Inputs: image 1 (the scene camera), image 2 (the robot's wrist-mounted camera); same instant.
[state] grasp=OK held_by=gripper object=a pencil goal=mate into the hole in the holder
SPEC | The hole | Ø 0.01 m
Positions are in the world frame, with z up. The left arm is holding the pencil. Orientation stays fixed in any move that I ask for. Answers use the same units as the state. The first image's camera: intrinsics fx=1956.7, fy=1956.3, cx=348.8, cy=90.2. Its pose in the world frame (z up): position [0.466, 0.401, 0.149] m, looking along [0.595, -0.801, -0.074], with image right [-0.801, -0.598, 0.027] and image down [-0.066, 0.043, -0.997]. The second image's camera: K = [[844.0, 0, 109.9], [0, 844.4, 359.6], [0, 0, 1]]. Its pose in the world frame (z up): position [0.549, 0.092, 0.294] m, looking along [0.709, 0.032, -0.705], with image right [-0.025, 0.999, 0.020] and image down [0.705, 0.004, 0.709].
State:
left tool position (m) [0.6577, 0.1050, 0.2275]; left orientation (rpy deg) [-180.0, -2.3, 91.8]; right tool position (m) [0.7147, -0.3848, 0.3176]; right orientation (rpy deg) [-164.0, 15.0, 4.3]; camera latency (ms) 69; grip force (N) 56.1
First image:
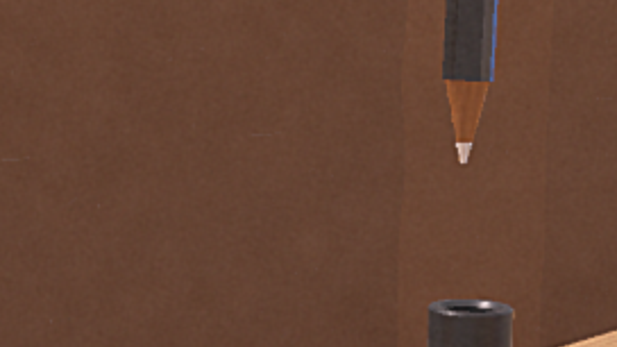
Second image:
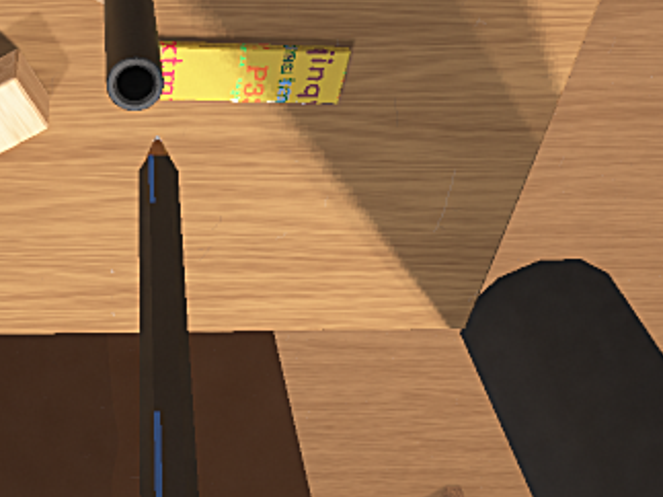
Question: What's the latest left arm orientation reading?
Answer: [-180.0, -2.3, 91.8]
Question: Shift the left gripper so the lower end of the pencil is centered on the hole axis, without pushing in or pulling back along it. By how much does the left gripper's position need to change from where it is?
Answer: [0.0002, -0.0043, 0.0000]
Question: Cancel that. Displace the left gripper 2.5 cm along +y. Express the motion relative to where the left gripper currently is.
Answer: [0.0000, 0.0250, 0.0000]
